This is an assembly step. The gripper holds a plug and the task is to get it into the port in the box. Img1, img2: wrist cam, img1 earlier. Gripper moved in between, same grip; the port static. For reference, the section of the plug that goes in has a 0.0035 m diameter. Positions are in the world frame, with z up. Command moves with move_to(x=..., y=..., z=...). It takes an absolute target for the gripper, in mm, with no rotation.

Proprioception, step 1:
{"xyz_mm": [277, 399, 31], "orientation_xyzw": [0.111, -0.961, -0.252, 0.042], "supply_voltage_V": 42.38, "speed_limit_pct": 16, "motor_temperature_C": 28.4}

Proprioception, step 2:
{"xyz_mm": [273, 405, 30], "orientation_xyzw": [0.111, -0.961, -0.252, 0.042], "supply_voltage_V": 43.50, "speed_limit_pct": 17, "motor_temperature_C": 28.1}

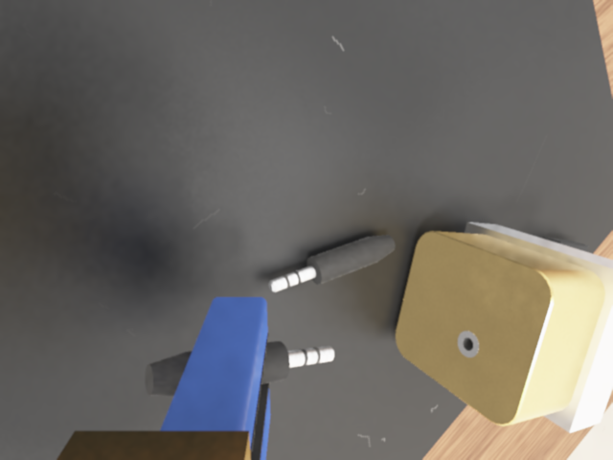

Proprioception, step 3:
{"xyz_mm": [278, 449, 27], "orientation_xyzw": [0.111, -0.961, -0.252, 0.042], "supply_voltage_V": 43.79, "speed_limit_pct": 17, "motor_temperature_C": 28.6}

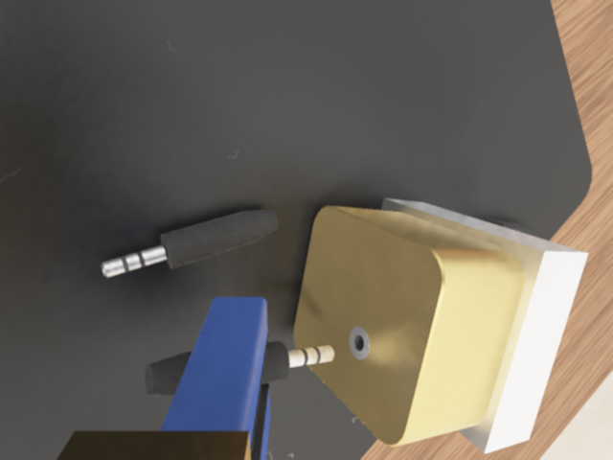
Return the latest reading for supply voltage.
43.79 V
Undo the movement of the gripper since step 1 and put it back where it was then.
move_to(x=277, y=399, z=31)
